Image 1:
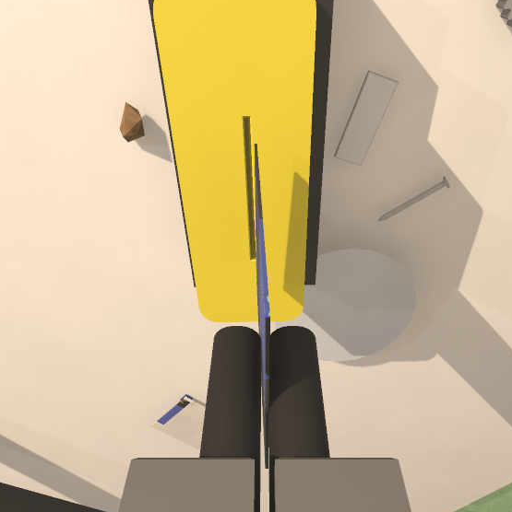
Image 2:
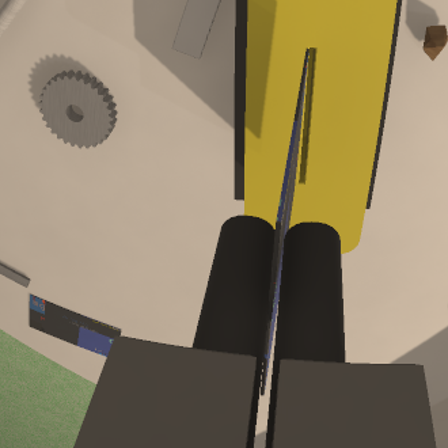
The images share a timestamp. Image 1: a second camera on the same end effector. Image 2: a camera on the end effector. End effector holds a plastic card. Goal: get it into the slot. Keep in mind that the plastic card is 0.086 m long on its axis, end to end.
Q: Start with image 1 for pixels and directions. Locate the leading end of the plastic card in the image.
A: (256, 219)

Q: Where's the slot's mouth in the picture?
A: (250, 196)

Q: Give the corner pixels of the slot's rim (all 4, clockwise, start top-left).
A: (243, 118), (249, 118), (256, 259), (250, 259)

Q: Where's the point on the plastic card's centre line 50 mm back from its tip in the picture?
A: (261, 306)

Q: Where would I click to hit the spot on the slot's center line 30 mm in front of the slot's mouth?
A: (248, 235)

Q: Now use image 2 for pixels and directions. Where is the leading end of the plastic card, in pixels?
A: (300, 124)

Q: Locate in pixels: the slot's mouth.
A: (306, 120)

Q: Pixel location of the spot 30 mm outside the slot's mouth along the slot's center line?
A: (304, 169)

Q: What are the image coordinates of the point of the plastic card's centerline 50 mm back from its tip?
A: (286, 216)

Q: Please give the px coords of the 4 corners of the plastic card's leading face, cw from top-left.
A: (305, 52), (308, 52), (294, 187), (292, 187)

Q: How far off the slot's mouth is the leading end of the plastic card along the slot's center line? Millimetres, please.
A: 10.3 mm

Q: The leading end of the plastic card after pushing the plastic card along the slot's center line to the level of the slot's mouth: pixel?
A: (300, 109)

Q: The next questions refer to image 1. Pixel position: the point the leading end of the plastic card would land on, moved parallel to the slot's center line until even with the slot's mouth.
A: (257, 207)

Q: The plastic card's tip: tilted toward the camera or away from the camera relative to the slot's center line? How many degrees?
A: Toward, 2.1 degrees

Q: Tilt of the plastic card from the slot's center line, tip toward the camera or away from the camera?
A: Toward

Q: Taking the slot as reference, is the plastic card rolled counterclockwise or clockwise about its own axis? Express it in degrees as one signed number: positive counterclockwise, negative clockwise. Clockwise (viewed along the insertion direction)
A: -1.4

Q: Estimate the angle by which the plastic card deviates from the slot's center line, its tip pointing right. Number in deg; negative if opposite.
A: -2.5

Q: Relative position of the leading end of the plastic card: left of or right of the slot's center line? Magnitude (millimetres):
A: Right, 2.7 mm

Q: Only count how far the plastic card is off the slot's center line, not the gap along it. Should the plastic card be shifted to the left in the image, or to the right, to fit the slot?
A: It should be shifted to the left.

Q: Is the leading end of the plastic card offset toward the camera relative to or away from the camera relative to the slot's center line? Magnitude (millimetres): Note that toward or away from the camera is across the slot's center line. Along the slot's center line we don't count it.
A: Away, 4.0 mm

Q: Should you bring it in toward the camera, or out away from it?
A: In toward the camera
